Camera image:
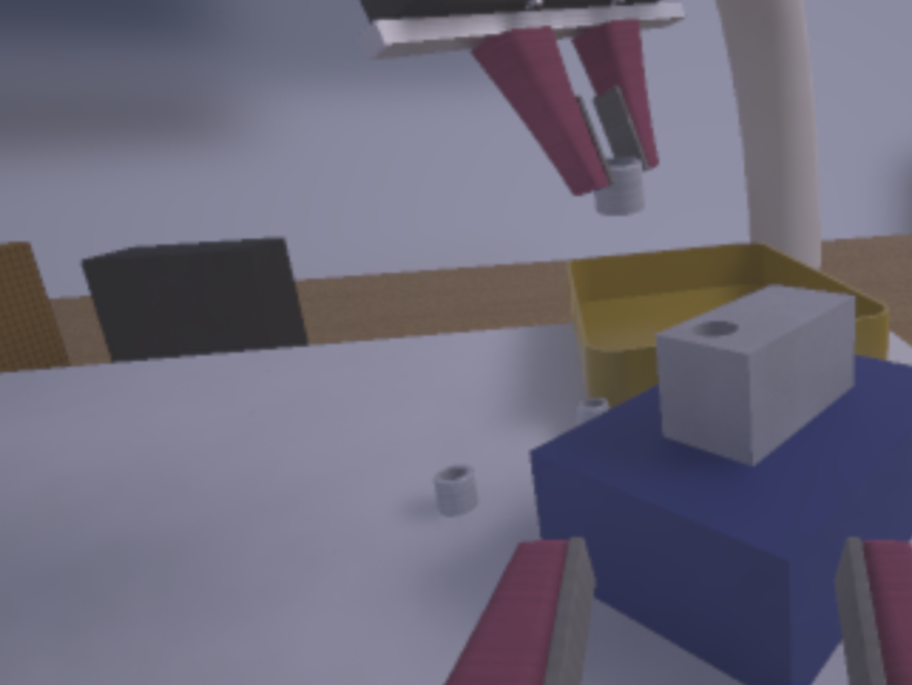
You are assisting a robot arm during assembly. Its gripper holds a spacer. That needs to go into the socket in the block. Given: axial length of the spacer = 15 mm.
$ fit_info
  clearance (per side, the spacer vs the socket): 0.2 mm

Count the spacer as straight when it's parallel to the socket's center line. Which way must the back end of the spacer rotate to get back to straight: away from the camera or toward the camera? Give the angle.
Away from the camera, 11°

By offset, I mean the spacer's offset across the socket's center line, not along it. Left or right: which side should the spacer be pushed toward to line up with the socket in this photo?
right

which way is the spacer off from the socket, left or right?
left

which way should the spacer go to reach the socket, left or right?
right
